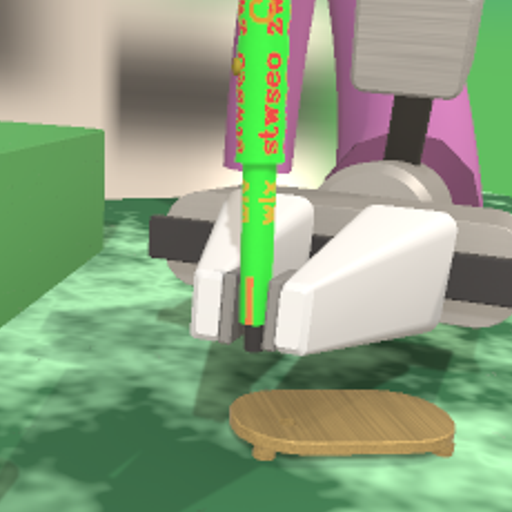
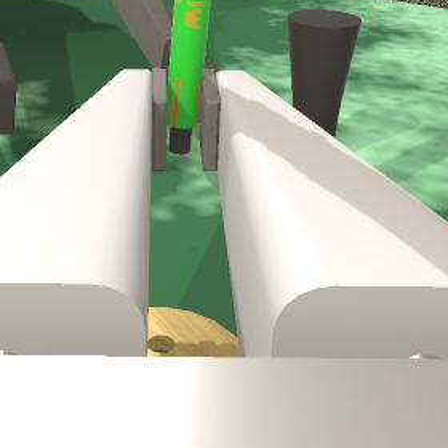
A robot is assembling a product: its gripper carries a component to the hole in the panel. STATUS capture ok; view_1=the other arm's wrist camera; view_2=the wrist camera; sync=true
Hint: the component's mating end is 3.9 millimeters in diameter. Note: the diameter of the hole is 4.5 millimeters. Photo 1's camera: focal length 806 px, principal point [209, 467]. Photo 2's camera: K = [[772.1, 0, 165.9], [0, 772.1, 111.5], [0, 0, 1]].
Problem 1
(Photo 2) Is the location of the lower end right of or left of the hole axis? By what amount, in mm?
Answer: right, 2.4 mm
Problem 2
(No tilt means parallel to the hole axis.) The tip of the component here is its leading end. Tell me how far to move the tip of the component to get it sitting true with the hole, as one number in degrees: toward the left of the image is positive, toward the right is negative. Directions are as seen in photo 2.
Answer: -3°
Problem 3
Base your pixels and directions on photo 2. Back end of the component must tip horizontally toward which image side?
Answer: Left
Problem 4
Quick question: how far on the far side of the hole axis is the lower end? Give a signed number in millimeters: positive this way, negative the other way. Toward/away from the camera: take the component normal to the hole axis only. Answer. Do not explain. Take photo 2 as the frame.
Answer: 24.0
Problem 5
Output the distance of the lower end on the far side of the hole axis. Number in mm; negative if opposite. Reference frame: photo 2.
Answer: 24.0
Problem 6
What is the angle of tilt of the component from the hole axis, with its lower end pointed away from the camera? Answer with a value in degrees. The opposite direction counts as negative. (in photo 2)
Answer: 0
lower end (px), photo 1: [254, 349]
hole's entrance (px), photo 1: [287, 422]
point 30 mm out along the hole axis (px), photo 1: [302, 291]
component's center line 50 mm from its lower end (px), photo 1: [263, 53]
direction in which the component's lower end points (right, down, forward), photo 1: [-0.01, 0.91, 0.42]
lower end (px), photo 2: [179, 150]
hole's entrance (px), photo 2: [161, 344]
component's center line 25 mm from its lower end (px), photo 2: [191, 14]
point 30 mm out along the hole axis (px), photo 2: [163, 175]
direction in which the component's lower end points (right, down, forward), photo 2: [-0.08, 0.93, 0.36]
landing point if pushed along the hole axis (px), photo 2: [176, 262]
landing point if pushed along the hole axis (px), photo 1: [243, 460]
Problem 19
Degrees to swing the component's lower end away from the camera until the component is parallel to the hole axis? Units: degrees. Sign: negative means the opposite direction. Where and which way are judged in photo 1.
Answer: 1
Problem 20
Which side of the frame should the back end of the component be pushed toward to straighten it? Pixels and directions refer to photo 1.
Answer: Right
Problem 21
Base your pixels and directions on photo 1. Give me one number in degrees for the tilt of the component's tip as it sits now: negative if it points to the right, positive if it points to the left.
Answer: -3°
